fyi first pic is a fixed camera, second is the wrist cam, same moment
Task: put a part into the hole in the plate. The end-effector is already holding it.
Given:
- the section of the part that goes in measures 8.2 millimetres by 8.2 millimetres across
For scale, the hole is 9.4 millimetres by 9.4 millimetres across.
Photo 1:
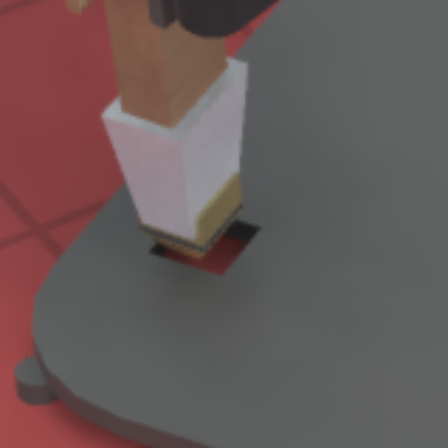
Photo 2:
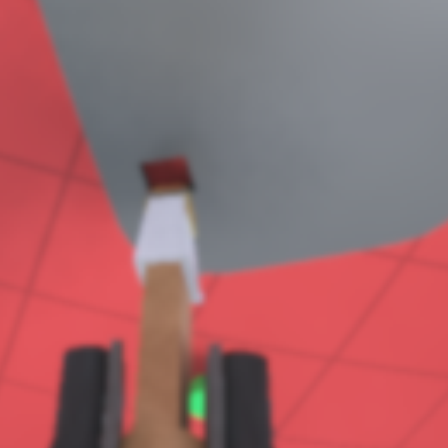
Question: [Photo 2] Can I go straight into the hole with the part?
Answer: Not yet. Tilt the part's rear end 4 deg to the near side, pivoting on its tip. Twist it 3 deg counterclockwise, as seen from its rear end. Shift the part 1 mm left and 3 mm to the near side. Then push it straight in.
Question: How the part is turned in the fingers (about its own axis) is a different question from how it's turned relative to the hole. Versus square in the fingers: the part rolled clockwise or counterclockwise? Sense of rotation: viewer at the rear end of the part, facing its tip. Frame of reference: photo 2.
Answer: counterclockwise
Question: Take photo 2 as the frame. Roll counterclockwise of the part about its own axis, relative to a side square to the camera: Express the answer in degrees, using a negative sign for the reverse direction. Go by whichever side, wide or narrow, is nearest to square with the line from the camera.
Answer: 11
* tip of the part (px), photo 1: (194, 243)
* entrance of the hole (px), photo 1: (205, 240)
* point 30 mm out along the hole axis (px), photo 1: (192, 23)
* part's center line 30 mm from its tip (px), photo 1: (168, 36)
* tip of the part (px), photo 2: (171, 192)
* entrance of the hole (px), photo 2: (167, 177)
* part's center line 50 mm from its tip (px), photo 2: (164, 413)
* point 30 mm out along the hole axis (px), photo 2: (162, 290)
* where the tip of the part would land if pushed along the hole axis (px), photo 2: (171, 187)
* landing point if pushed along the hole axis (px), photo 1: (195, 254)
